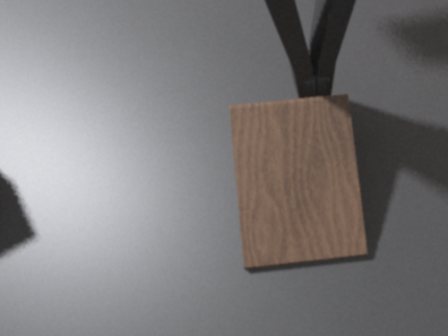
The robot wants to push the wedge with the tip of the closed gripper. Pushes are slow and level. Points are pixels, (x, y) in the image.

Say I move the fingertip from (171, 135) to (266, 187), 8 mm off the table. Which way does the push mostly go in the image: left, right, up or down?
right

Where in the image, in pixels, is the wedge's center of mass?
(296, 167)

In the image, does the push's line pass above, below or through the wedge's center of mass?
Below it

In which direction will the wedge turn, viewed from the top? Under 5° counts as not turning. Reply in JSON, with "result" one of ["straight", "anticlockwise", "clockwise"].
{"result": "anticlockwise"}
